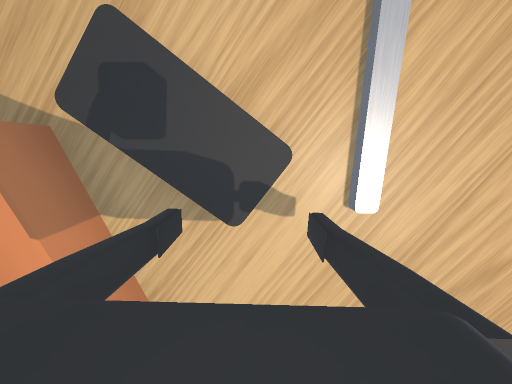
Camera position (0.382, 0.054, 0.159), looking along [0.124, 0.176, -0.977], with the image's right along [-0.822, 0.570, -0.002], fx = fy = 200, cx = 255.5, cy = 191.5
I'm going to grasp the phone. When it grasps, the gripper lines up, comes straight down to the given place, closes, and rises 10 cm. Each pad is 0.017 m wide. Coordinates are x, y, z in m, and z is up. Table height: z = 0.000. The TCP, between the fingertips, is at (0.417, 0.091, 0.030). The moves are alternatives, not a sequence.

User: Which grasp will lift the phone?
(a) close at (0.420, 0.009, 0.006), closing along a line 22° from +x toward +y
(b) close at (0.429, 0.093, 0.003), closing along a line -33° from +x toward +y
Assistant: (a)

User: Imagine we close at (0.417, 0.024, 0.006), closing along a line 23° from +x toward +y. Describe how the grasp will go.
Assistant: It's held firmly, and lifts cleanly.

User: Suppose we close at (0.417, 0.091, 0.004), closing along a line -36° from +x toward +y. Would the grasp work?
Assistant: No.
